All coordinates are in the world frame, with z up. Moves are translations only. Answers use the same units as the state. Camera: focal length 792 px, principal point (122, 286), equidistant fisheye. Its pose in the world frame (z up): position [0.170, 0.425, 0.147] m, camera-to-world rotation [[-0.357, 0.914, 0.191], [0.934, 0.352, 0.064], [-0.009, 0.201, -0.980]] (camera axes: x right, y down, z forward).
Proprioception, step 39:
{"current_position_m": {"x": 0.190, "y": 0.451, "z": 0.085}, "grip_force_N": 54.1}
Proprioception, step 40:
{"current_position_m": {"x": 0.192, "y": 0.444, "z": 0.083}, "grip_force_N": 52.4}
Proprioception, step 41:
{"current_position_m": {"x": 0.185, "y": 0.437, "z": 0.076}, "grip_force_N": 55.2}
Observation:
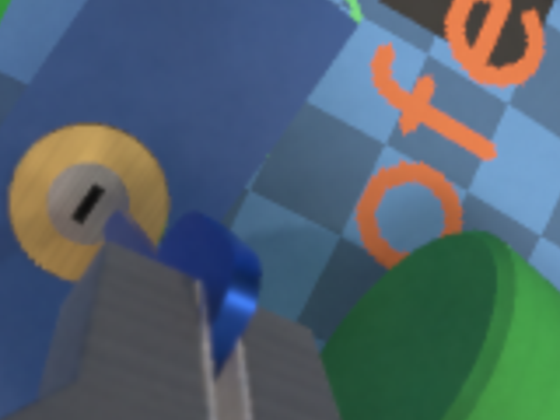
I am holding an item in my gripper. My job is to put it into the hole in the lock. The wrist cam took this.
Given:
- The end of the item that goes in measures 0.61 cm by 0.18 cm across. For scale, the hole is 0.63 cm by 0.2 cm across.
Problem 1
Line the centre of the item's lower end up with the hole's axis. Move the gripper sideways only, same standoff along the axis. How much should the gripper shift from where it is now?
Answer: {"x": -0.001, "y": -0.004, "z": 0.000}
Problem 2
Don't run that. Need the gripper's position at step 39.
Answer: {"x": 0.190, "y": 0.451, "z": 0.085}
